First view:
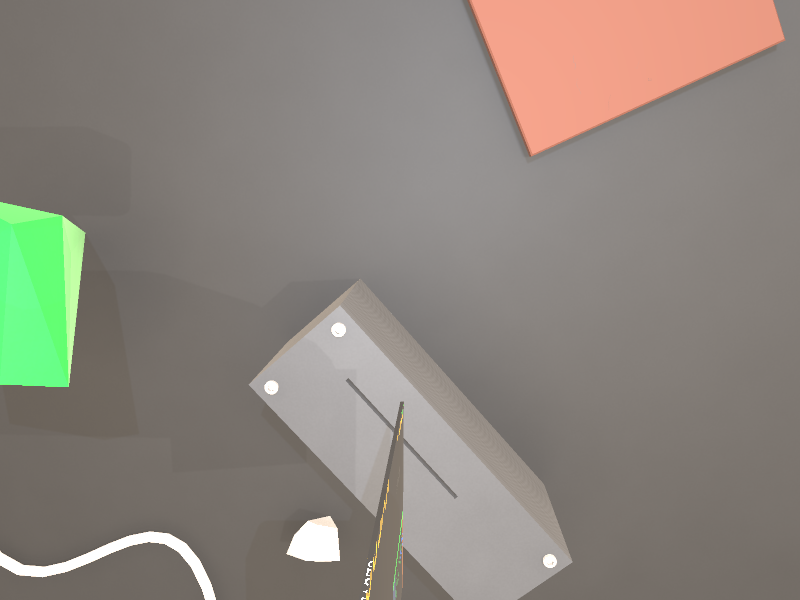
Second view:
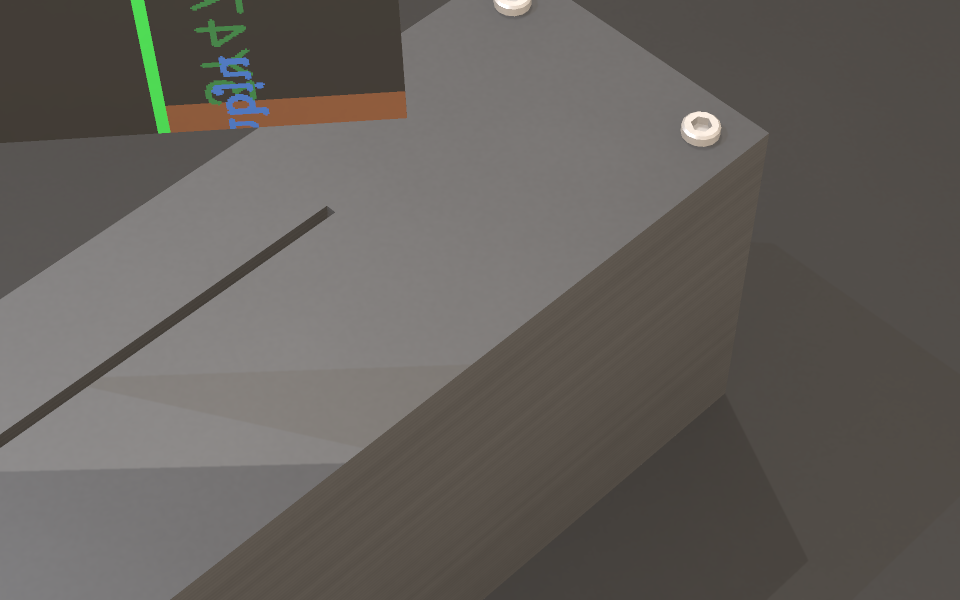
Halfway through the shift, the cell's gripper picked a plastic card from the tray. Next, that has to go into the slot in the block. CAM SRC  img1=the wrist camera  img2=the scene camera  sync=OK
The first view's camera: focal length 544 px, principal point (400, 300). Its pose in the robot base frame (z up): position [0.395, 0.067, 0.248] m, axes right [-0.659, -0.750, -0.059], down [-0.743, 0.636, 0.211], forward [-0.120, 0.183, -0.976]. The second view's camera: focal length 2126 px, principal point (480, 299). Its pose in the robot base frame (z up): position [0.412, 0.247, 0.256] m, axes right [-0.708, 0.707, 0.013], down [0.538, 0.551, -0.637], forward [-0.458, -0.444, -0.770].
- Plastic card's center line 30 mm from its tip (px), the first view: (391, 566)
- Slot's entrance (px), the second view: (136, 345)
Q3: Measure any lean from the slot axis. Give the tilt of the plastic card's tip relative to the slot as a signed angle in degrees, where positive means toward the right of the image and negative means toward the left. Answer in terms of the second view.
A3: +2°
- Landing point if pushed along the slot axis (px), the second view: (150, 335)
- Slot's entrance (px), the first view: (402, 439)
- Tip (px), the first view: (401, 495)
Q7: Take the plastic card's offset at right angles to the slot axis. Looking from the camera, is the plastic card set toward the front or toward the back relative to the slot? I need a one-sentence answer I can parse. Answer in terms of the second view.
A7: It is set toward the back.
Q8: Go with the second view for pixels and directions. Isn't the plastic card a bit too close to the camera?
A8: No
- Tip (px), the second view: (116, 133)
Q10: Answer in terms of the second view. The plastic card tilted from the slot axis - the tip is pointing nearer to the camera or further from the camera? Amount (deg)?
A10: Further, 1°
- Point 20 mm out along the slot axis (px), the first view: (398, 471)
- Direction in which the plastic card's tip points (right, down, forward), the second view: [0.02, 0.62, 0.78]
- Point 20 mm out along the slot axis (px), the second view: (112, 216)
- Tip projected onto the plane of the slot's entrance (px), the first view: (406, 443)
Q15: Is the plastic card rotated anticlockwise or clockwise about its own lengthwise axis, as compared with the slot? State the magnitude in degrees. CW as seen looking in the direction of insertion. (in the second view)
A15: Clockwise, 41°
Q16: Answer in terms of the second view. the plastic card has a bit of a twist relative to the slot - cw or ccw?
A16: cw
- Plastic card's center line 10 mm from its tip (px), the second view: (98, 57)
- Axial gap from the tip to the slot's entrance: 29.9 mm
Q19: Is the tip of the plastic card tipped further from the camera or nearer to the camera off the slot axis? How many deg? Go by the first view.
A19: Further, 2°
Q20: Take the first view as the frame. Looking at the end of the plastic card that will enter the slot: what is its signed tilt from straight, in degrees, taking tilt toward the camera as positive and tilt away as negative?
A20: -2°
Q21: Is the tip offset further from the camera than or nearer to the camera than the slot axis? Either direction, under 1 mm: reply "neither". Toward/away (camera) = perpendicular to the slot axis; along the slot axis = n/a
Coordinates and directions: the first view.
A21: Further
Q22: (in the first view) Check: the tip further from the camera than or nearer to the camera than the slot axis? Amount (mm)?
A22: Further, 1.3 mm
